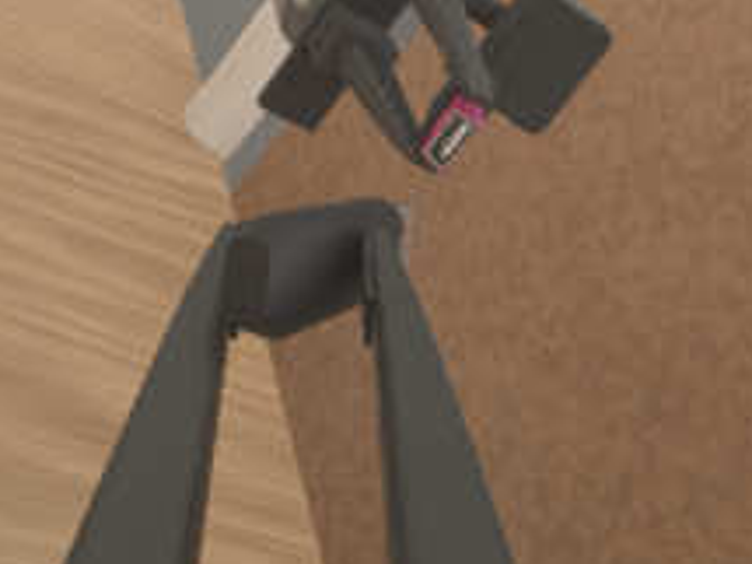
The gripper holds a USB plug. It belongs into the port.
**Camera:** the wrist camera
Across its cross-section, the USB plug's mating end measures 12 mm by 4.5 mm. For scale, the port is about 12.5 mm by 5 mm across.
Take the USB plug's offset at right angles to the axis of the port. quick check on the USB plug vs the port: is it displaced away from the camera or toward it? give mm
away from the camera, 2 mm

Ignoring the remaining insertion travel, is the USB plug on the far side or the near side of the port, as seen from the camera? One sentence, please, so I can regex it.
It is on the far side.

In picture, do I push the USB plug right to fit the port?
Yes

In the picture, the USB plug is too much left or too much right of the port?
Too much left

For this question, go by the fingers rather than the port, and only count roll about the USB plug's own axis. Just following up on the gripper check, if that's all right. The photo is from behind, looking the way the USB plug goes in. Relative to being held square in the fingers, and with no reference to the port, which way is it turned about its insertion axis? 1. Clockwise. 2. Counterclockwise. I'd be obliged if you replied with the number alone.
1

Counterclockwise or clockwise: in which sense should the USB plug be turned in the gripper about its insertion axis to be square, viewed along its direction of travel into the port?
Counterclockwise

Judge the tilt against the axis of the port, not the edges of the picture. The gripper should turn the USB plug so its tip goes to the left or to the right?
So the tip goes to the left.

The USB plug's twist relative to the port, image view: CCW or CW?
CCW

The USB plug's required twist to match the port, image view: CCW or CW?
CW

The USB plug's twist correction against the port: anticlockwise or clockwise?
The twist correction is clockwise.

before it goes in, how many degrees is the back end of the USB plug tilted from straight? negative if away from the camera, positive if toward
+13°

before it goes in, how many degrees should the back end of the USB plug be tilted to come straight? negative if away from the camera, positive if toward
-13°

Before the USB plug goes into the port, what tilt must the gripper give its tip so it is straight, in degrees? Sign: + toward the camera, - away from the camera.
+13°
